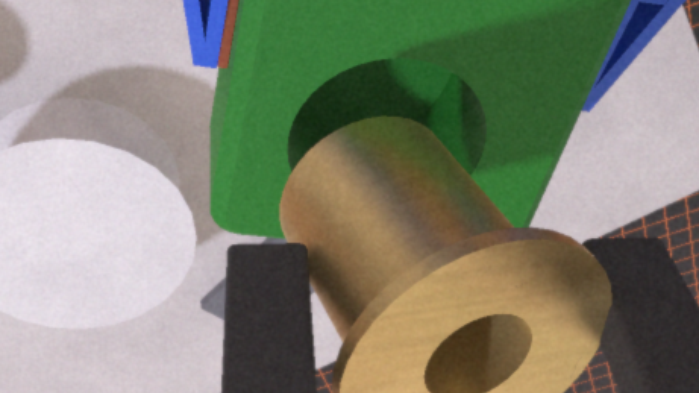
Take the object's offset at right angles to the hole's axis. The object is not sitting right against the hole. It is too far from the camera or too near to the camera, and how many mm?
Too near to the camera, by 2.7 mm.
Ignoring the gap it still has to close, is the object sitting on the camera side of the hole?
Yes
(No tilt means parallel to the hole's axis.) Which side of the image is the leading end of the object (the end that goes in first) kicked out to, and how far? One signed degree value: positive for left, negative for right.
16°
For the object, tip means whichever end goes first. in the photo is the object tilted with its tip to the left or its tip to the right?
left
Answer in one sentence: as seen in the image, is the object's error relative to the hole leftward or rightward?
Its error is leftward.
